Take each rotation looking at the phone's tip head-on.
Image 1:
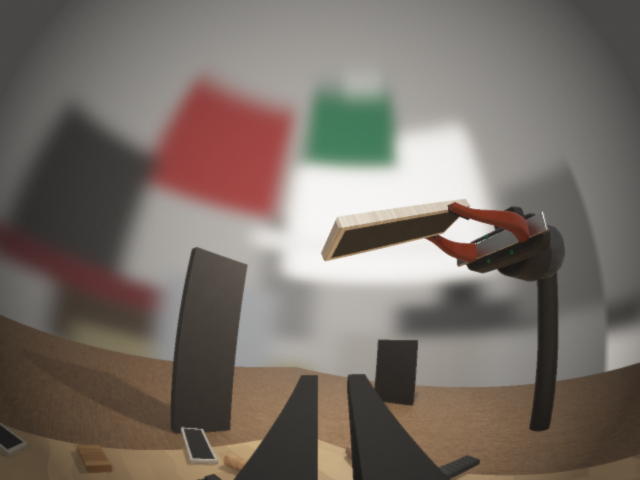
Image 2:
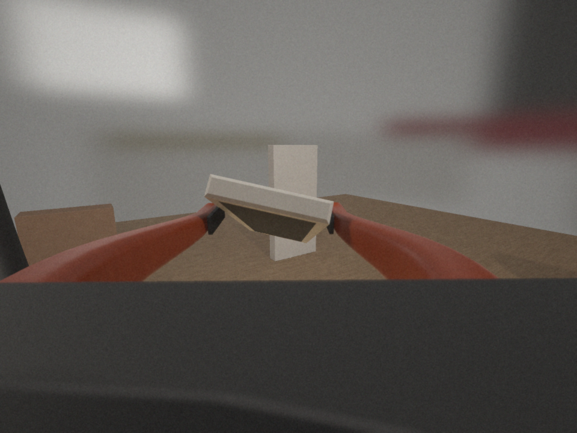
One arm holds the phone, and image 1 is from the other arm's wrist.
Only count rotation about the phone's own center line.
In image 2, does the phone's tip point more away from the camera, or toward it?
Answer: away
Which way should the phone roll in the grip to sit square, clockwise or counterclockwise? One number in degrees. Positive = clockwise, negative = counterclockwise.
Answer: 13
